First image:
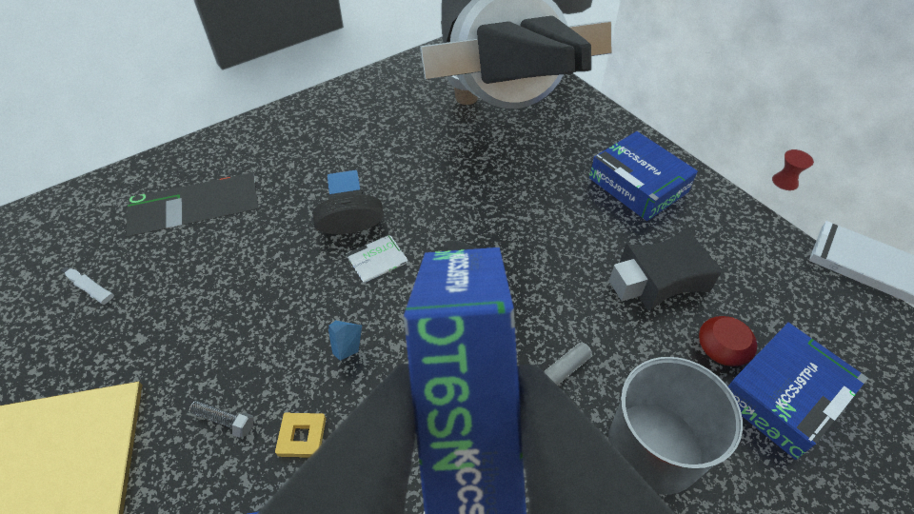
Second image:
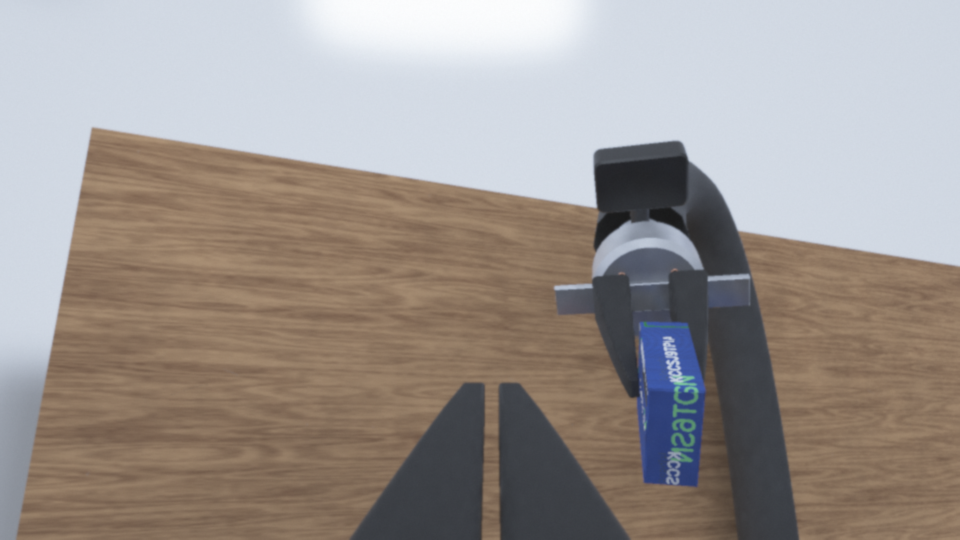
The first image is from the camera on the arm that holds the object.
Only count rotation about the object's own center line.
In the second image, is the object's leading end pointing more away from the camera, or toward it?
Toward
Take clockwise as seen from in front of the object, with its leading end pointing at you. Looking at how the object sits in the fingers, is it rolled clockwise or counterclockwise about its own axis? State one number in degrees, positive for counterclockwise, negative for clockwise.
-5
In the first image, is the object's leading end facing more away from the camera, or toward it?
Away
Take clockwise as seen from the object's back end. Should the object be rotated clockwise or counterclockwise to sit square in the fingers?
Clockwise
